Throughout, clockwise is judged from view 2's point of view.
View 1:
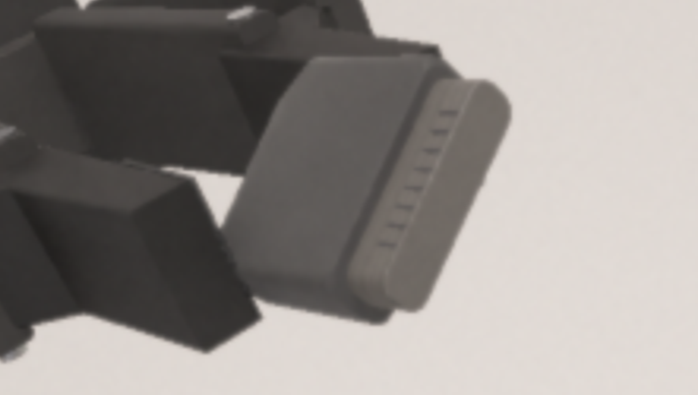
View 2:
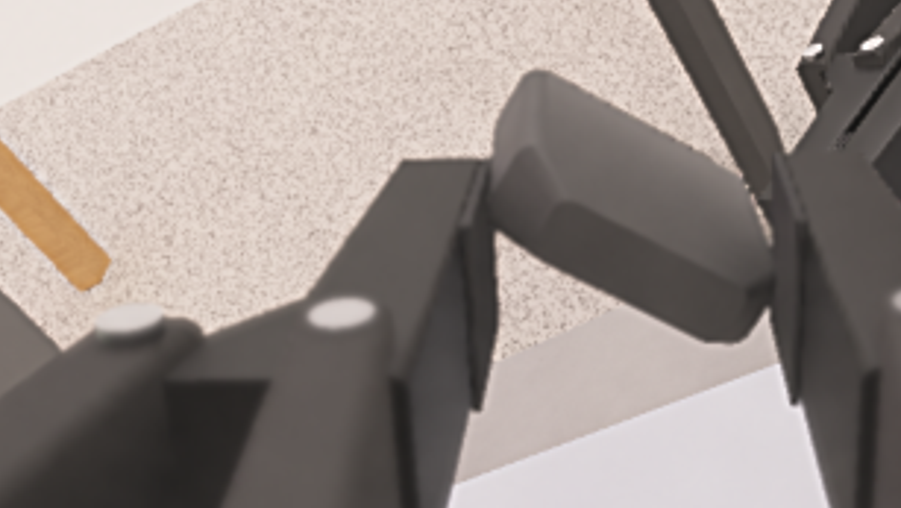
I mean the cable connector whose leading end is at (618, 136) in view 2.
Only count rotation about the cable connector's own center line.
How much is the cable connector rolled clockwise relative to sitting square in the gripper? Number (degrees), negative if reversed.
+31
